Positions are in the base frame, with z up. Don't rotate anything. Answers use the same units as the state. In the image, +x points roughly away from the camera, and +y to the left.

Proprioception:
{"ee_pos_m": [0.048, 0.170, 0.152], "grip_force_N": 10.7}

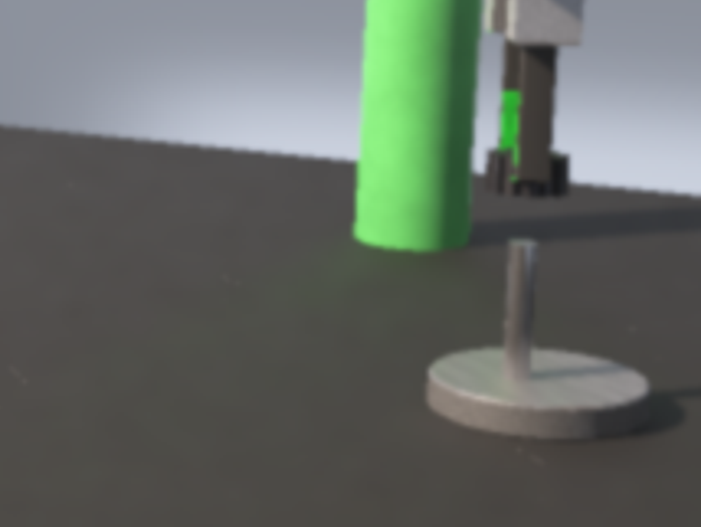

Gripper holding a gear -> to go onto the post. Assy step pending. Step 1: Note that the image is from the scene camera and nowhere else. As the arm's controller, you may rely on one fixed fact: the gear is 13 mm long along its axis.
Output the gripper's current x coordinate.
0.048
